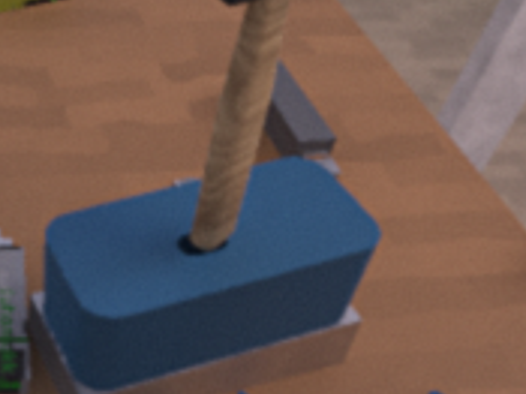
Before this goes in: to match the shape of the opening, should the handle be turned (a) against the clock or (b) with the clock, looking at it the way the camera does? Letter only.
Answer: b

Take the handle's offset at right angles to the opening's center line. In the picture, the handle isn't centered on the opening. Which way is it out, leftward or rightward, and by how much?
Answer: Rightward, 2 mm

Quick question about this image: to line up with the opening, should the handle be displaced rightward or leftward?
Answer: It should be displaced leftward.

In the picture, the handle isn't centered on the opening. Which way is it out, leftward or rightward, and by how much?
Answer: Rightward, 2 mm
